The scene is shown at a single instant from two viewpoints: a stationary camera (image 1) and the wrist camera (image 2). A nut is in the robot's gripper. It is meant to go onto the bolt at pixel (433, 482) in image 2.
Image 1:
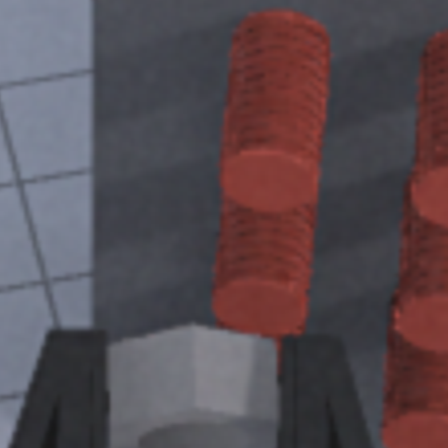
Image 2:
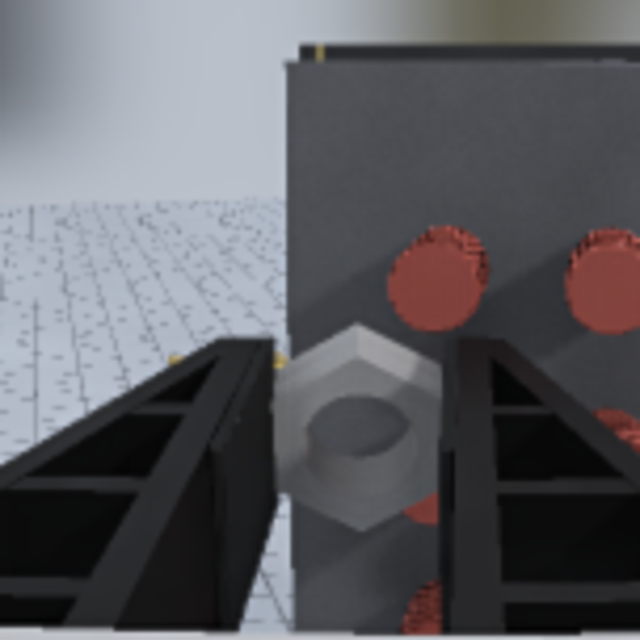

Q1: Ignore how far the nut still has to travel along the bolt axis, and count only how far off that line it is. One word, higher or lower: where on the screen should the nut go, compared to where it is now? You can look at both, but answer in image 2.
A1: lower
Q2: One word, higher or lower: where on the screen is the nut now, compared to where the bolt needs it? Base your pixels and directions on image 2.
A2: higher
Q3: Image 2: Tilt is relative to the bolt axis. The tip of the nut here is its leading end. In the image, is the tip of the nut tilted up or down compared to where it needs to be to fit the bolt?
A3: up
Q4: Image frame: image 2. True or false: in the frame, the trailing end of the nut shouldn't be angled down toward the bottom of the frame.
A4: True
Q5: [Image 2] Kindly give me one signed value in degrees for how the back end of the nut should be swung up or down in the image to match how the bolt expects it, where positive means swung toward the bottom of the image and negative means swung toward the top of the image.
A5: -13.1°
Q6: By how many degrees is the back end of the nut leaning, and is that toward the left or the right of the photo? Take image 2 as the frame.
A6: 7.7°, toward the right.
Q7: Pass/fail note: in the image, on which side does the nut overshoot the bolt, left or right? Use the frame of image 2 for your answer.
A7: Left
